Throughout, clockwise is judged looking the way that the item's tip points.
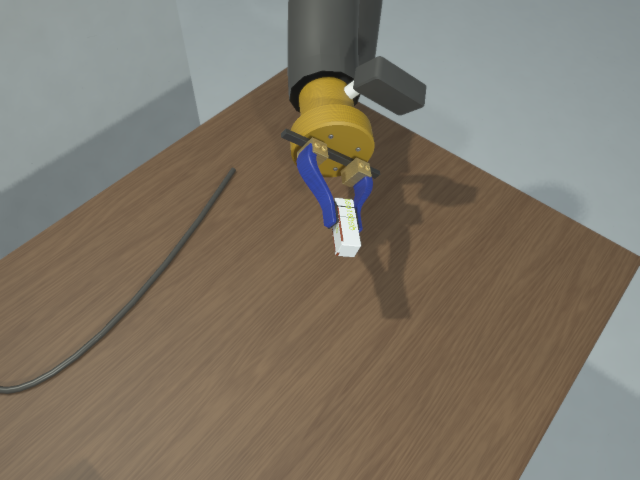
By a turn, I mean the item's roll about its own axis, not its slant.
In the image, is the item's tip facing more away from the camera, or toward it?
toward
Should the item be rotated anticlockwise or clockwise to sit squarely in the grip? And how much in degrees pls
anticlockwise, 21°
